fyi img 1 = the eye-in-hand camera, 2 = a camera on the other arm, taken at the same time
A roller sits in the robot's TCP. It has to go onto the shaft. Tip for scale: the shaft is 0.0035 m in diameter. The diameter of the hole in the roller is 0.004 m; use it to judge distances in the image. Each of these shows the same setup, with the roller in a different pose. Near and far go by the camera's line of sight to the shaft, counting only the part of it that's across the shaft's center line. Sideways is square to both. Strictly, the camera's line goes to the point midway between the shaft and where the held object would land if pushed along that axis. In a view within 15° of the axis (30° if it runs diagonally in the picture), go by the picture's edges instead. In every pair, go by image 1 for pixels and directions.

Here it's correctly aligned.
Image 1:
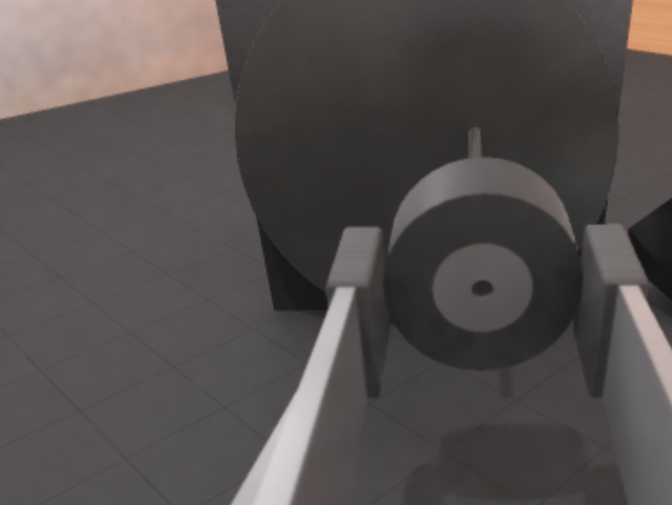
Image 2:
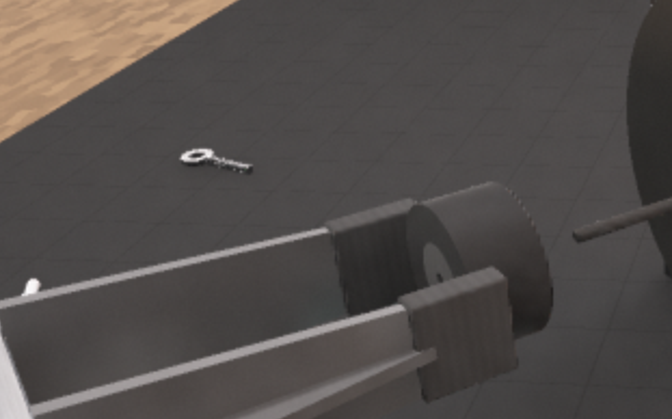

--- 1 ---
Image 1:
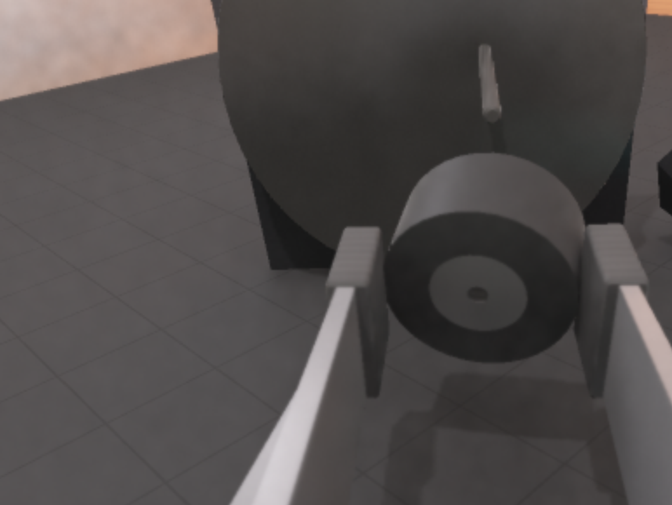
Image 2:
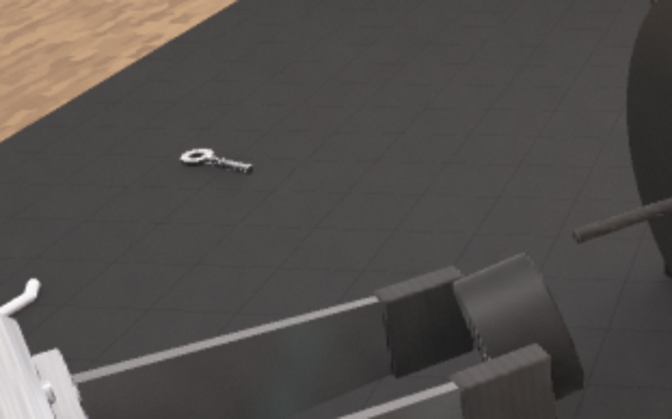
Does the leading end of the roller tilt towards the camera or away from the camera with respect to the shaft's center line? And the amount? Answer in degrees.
towards, 11°
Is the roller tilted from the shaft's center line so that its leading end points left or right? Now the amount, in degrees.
right, 12°
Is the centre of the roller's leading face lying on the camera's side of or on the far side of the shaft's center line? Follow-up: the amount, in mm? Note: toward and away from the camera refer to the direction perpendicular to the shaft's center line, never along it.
far side, 20 mm
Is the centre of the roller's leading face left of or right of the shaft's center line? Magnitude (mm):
left, 2 mm
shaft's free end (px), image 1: (492, 116)
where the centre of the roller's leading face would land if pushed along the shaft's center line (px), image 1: (491, 217)

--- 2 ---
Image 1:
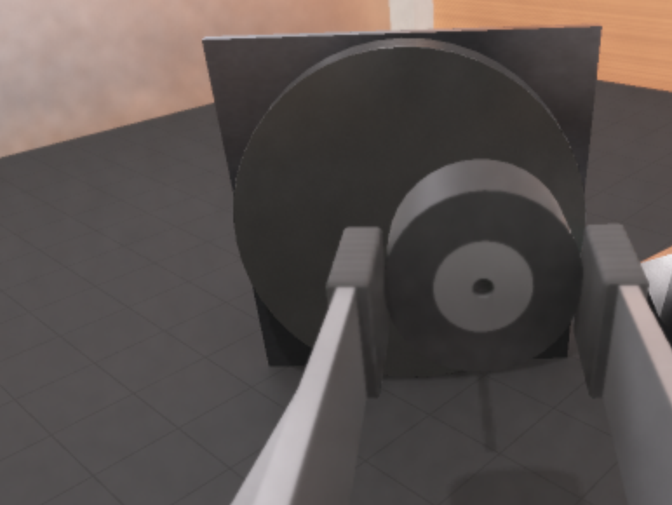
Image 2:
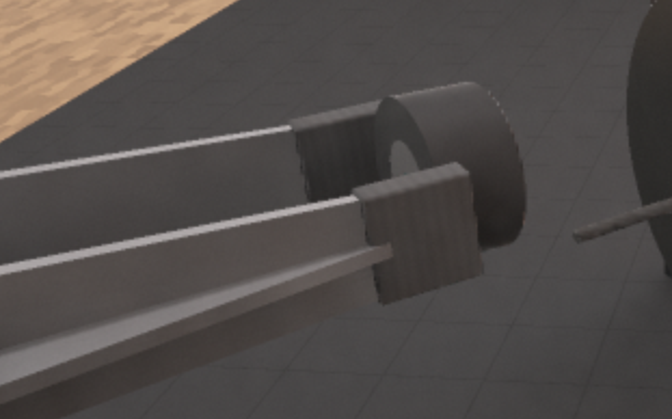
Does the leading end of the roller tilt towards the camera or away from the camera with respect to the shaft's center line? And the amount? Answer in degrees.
away, 3°
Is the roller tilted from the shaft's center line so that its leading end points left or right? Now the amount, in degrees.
0°
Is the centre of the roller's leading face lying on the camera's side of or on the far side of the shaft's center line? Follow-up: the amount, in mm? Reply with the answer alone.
camera's side, 25 mm
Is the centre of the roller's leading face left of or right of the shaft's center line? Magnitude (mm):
right, 4 mm
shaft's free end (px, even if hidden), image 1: (464, 304)
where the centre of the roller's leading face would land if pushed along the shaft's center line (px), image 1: (471, 208)

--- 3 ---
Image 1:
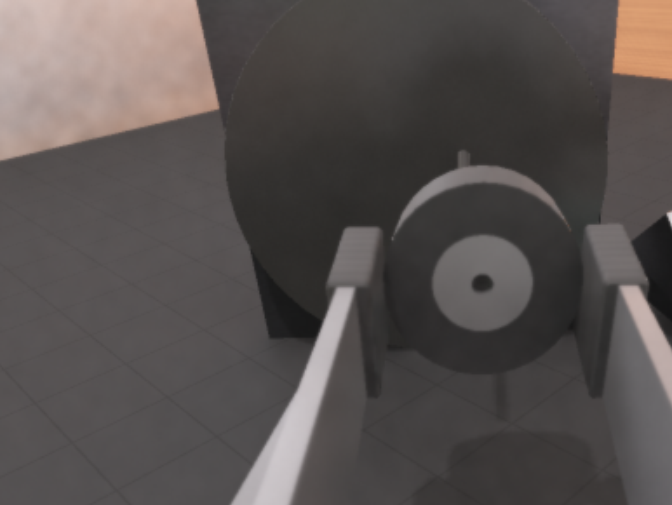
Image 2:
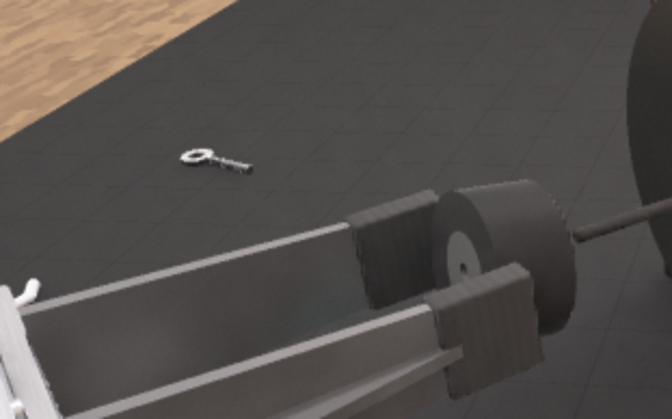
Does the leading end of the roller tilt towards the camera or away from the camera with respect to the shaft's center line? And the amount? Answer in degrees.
away, 8°
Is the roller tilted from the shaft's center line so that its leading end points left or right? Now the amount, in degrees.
0°
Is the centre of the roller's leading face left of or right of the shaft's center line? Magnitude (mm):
right, 4 mm
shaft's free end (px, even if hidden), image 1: (463, 234)
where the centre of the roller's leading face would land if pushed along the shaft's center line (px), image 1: (479, 234)

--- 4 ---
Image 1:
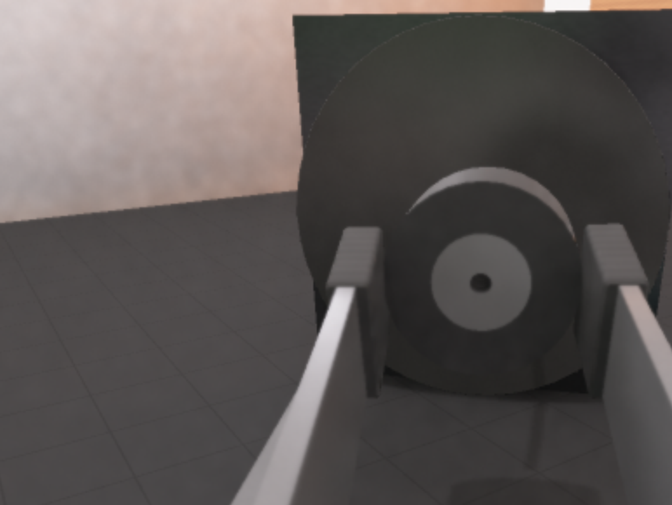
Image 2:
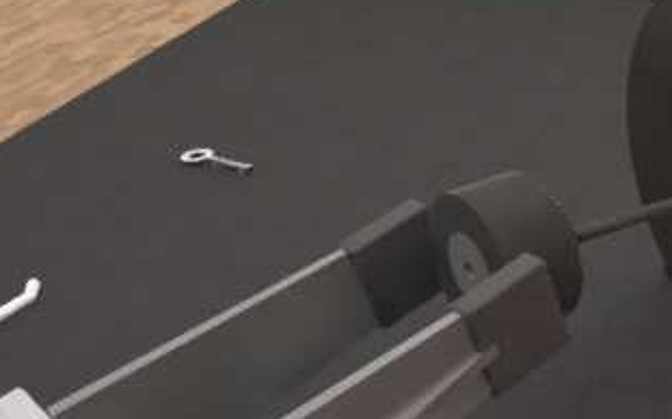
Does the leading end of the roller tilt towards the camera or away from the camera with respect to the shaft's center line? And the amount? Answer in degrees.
away, 3°
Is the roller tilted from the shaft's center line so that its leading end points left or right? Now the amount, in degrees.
left, 5°
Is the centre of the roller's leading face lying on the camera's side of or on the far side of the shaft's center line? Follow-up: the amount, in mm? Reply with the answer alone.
camera's side, 1 mm
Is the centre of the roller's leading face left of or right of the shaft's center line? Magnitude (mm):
left, 1 mm
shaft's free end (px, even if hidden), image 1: (494, 250)
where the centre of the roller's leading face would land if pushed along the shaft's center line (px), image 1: (492, 246)
